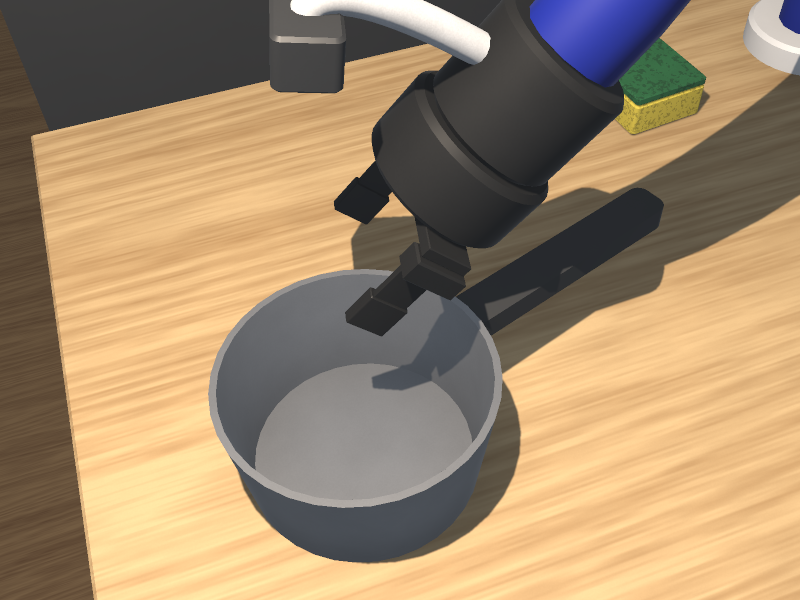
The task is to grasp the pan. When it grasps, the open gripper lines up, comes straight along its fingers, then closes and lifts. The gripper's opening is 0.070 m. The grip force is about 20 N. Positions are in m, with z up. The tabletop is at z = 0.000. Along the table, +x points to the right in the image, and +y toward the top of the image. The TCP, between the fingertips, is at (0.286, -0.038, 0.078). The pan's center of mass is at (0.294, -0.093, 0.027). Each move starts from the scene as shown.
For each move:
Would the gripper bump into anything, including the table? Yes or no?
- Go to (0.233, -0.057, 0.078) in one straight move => No
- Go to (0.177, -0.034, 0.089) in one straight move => No
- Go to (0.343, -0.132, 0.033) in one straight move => Yes
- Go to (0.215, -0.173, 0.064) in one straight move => Yes
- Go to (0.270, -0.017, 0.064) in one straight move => No
